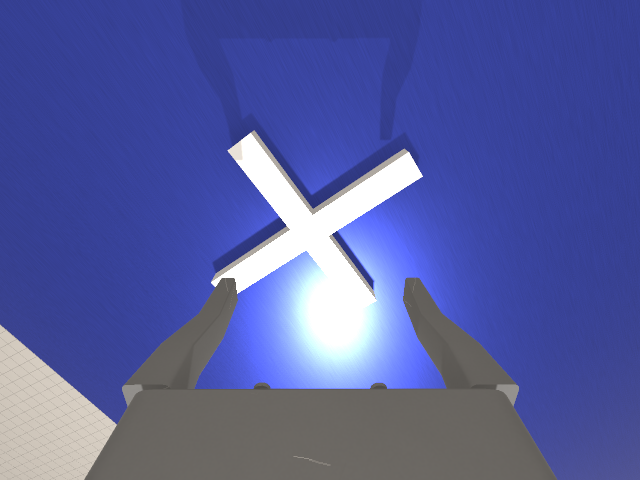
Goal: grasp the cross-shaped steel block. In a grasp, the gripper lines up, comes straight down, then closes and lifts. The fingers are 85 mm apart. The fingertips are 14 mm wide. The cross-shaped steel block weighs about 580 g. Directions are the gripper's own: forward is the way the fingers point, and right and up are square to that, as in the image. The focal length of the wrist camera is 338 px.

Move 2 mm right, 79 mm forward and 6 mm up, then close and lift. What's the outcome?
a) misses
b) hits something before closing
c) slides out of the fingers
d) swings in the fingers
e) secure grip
e
